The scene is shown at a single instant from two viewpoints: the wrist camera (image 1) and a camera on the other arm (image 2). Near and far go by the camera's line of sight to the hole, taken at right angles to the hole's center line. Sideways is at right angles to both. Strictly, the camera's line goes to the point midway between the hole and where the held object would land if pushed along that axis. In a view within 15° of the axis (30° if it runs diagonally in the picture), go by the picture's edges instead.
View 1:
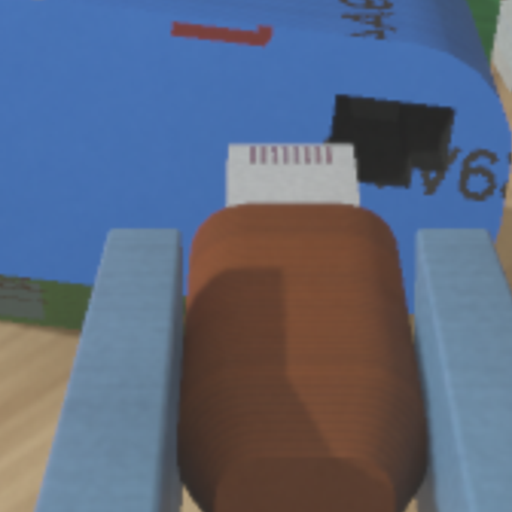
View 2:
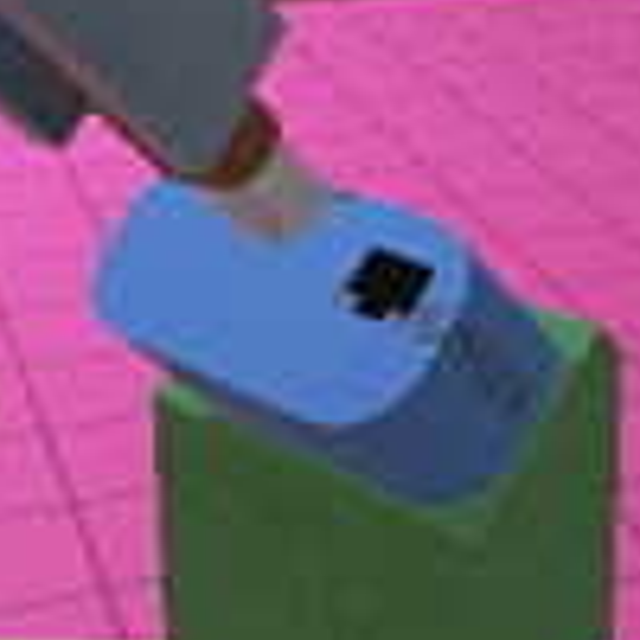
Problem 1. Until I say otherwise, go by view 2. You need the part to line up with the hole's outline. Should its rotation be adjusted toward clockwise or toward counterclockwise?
It should be adjusted toward clockwise.
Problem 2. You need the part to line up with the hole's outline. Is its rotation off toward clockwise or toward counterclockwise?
It's off toward counterclockwise.
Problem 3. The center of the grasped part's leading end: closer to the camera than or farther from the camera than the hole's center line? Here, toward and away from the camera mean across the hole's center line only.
Farther
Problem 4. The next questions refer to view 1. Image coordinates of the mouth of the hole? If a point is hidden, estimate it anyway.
(391, 133)
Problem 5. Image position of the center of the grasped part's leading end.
(290, 175)
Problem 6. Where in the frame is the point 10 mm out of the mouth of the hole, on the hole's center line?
(399, 182)
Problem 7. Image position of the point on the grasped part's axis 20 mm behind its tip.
(295, 295)
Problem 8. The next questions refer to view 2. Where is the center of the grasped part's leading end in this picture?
(287, 210)
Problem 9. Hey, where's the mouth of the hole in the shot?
(390, 279)
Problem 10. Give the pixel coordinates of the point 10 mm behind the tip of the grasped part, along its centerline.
(244, 169)
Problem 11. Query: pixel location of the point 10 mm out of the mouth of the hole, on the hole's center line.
(351, 241)
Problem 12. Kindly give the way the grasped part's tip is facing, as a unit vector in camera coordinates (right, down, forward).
[0.41, 0.55, 0.72]
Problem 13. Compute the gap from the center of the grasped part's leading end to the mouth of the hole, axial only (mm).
12
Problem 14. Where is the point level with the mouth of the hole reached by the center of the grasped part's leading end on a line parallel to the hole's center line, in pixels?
(334, 256)
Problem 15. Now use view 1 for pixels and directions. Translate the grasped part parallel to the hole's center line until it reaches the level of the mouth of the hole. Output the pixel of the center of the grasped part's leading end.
(287, 118)
